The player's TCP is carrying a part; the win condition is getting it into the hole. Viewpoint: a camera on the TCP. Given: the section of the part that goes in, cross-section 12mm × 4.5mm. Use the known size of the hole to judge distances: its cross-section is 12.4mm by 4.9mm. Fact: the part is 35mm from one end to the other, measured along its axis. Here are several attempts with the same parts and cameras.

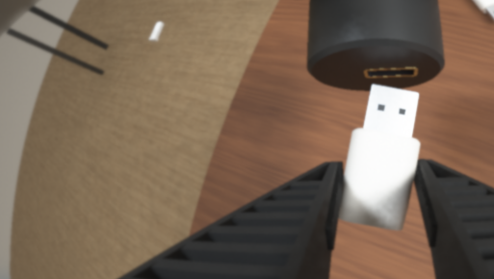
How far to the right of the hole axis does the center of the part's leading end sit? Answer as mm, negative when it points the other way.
0.8
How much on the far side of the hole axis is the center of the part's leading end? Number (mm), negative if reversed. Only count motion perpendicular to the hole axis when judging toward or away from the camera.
-1.4
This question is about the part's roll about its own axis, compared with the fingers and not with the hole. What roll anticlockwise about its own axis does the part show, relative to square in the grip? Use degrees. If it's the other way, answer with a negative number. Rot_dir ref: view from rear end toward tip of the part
-1
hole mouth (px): (391, 72)

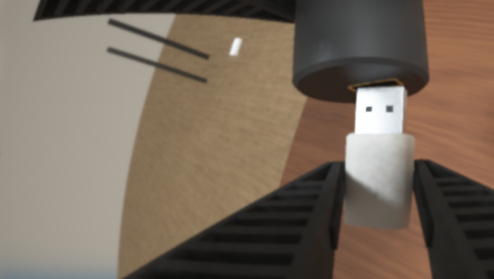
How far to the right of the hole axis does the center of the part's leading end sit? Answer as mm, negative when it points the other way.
1.8
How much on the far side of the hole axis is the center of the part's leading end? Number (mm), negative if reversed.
-2.0
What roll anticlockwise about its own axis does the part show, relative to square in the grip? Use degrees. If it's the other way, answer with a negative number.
17
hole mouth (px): (375, 85)

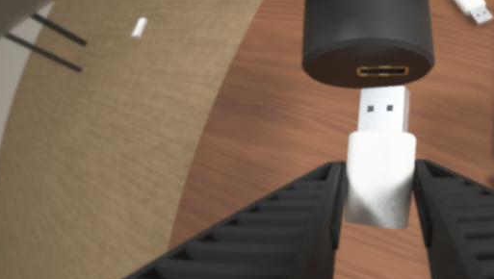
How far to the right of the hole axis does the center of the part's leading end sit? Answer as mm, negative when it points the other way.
0.5
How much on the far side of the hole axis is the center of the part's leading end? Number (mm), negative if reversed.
-4.1
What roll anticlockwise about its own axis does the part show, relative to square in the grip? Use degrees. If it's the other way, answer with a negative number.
26
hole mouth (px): (382, 71)

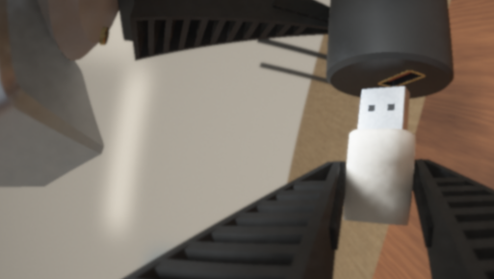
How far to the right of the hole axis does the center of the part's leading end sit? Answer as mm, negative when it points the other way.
-4.1
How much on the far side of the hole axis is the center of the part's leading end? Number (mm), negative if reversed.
-3.3
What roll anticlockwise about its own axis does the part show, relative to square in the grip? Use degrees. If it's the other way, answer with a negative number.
22
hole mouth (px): (400, 79)

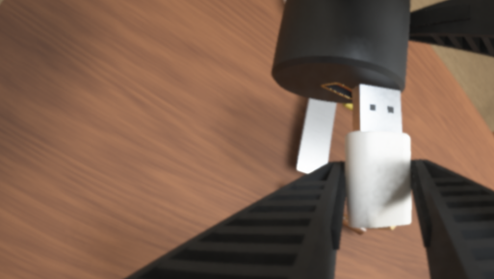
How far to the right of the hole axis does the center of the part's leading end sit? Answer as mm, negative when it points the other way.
8.5
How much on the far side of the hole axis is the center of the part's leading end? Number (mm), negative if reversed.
-7.3
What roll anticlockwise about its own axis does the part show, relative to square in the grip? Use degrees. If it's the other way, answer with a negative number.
-31
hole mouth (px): (344, 91)
